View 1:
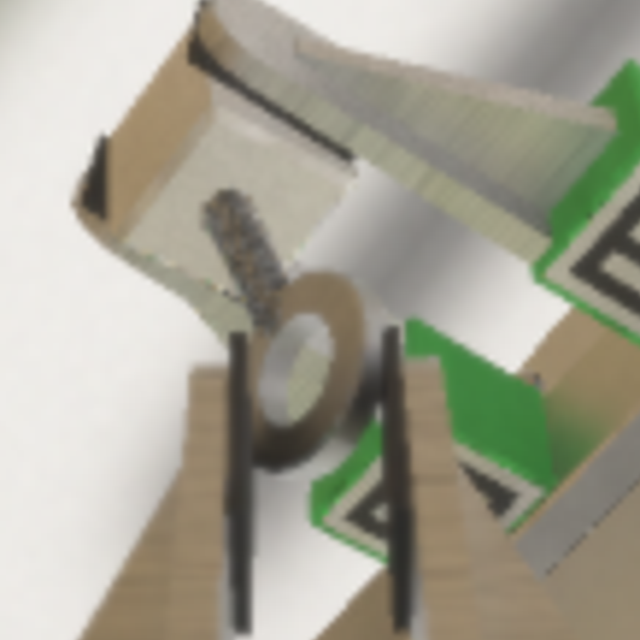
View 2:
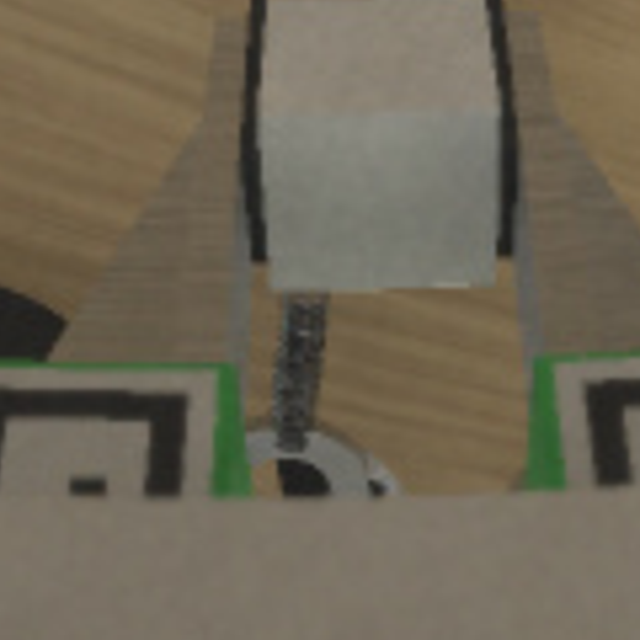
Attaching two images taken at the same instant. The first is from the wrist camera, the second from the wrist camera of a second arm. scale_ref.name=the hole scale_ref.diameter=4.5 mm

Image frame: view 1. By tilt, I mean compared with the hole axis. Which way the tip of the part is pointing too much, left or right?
It points too much to the left.

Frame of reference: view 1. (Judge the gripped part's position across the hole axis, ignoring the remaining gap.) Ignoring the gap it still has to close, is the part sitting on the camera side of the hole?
Yes

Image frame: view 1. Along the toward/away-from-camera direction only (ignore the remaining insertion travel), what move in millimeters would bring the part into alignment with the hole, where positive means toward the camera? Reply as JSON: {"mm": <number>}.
{"mm": -8.3}

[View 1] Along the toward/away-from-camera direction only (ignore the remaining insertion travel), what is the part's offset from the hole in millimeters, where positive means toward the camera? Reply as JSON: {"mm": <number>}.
{"mm": 8.3}
